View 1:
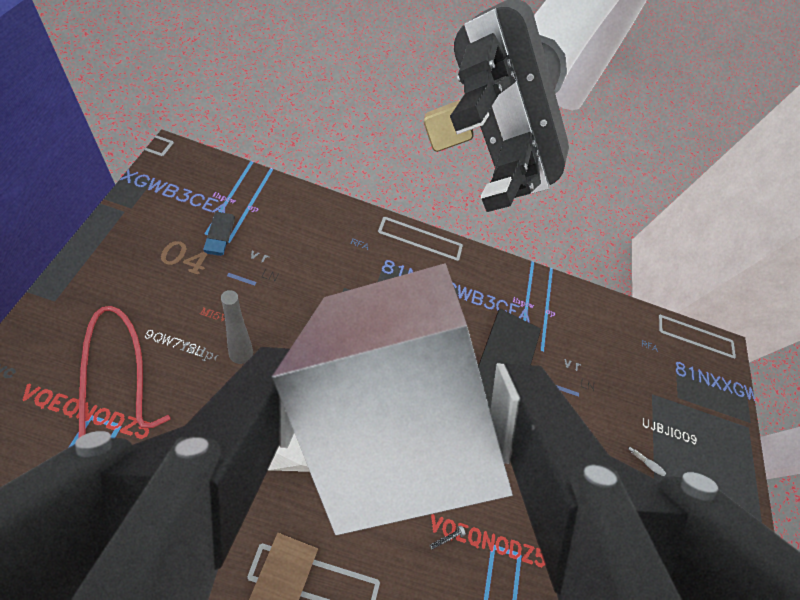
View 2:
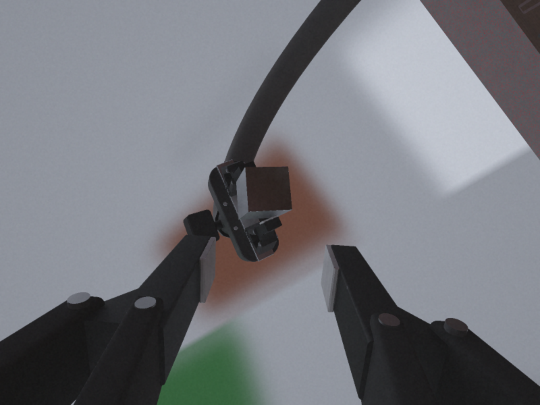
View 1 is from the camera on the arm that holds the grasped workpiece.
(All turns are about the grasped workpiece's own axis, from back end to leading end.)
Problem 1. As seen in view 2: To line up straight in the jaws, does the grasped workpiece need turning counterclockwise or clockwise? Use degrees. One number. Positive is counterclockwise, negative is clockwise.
20
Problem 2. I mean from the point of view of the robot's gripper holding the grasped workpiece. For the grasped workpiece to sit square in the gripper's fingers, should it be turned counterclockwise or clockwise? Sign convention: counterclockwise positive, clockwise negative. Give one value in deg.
-20
